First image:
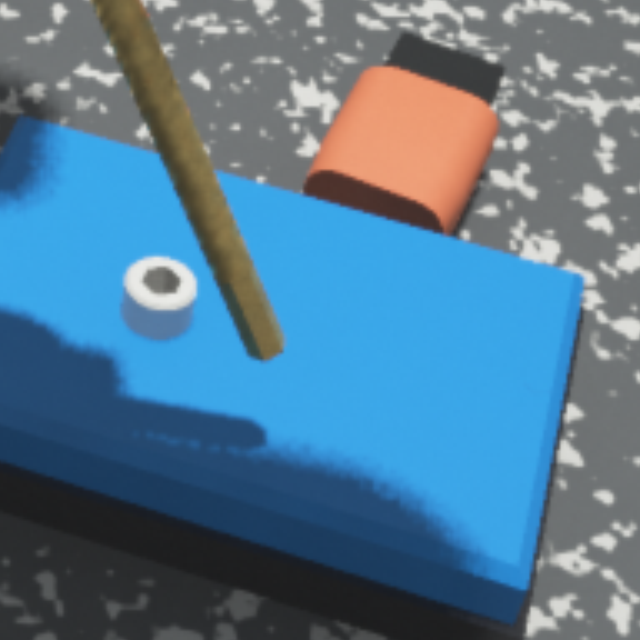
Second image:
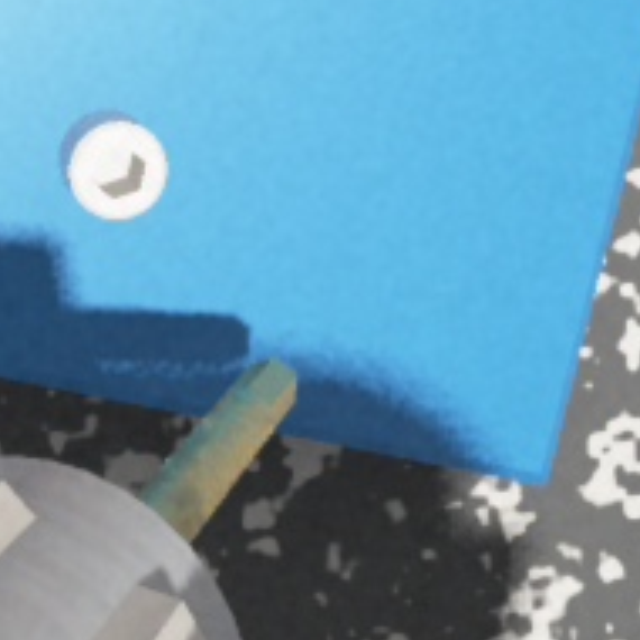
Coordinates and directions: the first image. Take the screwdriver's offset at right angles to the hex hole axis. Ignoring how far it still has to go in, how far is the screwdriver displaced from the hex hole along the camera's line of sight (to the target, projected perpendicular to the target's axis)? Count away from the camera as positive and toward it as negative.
-12.2 mm
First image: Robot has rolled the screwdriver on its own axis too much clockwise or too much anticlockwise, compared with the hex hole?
anticlockwise
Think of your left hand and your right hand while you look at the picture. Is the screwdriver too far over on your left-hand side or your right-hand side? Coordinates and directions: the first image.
It's too far over on the right-hand side.
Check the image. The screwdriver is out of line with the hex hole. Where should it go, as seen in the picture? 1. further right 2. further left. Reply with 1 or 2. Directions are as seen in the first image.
2
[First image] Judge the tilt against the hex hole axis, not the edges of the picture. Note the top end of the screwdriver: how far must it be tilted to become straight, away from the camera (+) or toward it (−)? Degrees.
-2°
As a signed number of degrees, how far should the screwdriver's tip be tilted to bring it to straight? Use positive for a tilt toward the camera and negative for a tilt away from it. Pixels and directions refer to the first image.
-2°
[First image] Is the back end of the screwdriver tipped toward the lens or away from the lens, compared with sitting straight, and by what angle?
Away from the lens, 2°
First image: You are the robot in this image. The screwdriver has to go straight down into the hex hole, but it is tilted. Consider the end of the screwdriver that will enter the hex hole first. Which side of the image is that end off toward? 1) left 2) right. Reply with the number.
2
